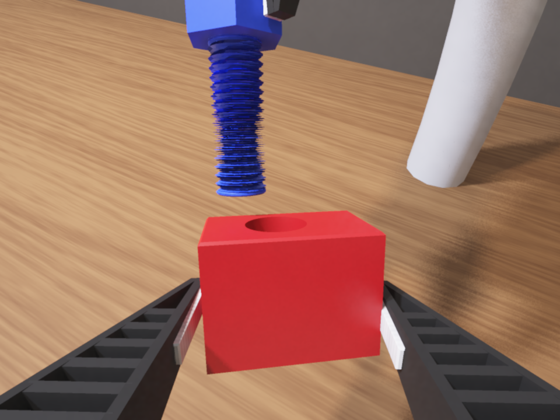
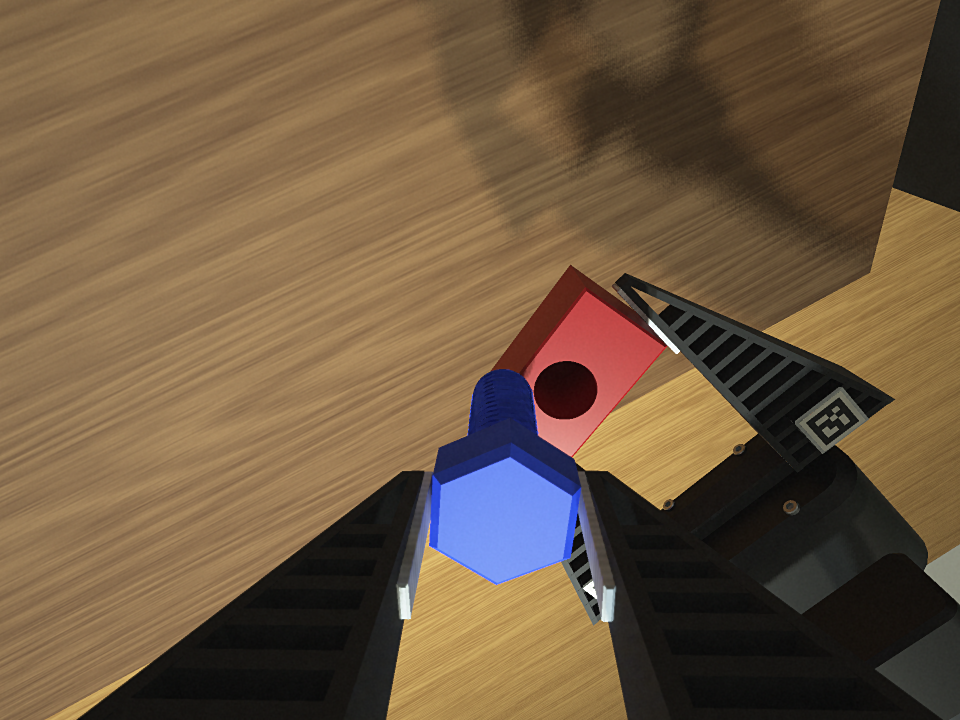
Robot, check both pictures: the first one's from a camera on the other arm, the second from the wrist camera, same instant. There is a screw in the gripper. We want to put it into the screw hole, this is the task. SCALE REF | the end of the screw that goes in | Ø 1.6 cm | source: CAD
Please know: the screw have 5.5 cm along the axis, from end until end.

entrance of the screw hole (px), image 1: [275, 223]
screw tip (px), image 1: [241, 192]
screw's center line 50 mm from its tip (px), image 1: [234, 18]
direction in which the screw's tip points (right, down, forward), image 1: [0.02, 0.98, 0.21]
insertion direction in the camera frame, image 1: [0.02, 0.98, 0.21]
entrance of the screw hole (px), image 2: [565, 390]
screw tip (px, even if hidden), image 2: [502, 396]
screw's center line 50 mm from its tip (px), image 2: [503, 506]
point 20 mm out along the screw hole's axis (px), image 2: [574, 422]
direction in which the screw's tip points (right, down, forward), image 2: [0.04, -0.33, 0.94]
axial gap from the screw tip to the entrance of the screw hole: 6.8 mm
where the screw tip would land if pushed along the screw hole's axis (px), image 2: [502, 386]
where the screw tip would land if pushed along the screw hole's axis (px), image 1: [242, 213]
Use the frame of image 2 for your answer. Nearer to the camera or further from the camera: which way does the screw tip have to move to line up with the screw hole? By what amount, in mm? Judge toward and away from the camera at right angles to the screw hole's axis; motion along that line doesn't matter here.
further, 3.8 mm
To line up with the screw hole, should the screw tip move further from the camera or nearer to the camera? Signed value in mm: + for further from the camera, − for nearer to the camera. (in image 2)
+3.8
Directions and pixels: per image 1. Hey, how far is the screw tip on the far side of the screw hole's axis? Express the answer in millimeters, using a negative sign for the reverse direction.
+14.1
